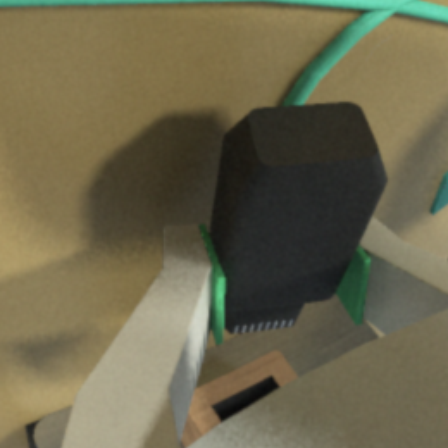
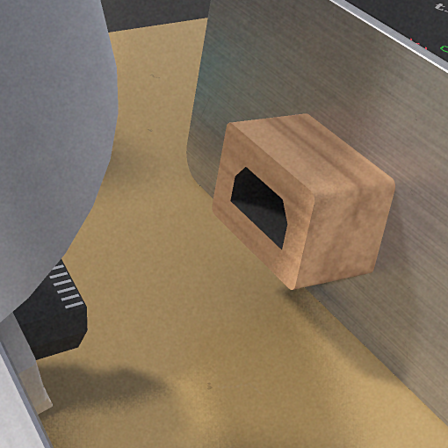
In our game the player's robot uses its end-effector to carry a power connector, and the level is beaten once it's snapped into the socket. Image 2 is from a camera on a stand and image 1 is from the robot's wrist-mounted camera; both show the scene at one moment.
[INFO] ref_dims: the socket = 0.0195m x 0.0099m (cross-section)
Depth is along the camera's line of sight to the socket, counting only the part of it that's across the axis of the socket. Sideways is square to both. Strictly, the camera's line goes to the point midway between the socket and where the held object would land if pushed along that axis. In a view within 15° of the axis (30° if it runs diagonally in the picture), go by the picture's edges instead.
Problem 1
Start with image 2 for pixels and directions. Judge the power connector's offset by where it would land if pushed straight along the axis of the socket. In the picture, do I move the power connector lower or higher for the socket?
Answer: Move it higher in the picture.
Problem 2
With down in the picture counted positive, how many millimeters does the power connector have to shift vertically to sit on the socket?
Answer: -9.7 mm
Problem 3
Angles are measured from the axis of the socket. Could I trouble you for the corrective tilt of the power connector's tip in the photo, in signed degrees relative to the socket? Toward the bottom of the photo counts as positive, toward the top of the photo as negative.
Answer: +4°
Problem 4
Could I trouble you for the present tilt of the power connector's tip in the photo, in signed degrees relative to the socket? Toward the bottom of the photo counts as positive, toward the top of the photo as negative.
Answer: -4°
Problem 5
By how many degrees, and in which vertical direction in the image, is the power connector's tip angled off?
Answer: 4° up
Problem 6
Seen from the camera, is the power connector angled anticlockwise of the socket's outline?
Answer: No
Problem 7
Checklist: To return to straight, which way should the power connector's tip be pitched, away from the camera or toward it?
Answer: The tip should be pitched 4° toward the camera.
